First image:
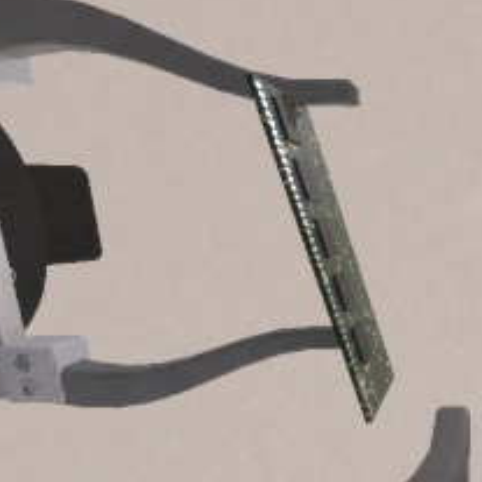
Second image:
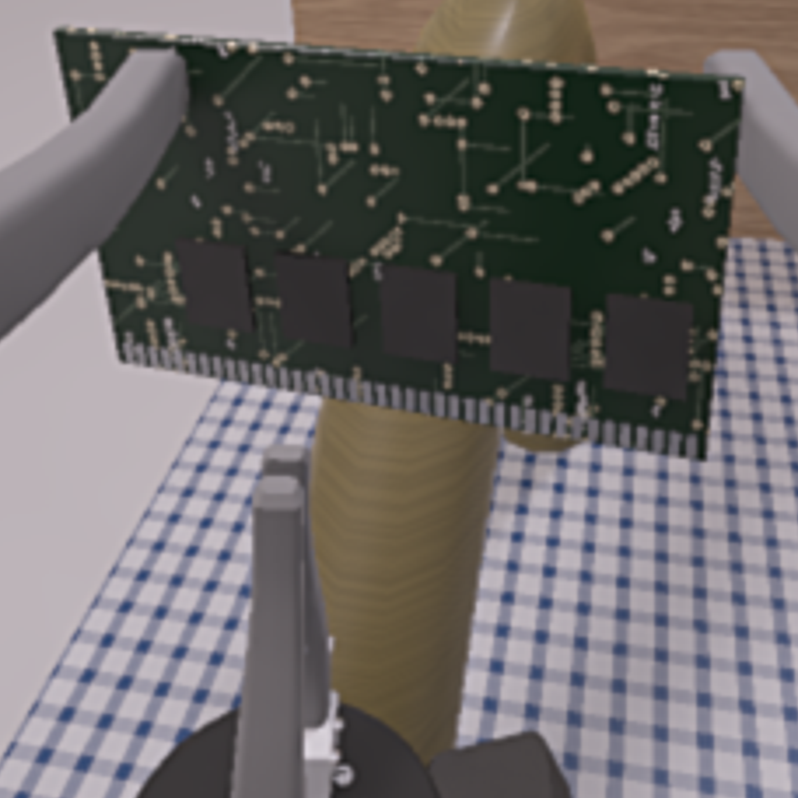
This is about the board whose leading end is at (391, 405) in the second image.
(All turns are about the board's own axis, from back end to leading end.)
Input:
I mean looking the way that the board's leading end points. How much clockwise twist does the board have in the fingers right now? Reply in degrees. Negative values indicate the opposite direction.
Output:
16
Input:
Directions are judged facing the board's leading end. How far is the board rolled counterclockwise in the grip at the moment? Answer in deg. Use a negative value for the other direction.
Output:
16
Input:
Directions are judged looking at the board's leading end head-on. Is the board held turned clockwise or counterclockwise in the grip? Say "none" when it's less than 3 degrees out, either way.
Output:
Counterclockwise
